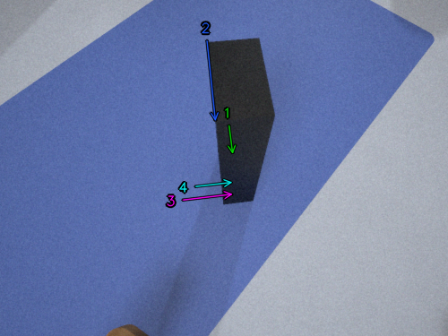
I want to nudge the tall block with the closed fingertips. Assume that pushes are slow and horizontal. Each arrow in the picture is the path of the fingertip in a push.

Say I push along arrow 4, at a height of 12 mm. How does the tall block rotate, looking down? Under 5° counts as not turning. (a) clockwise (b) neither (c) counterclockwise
c
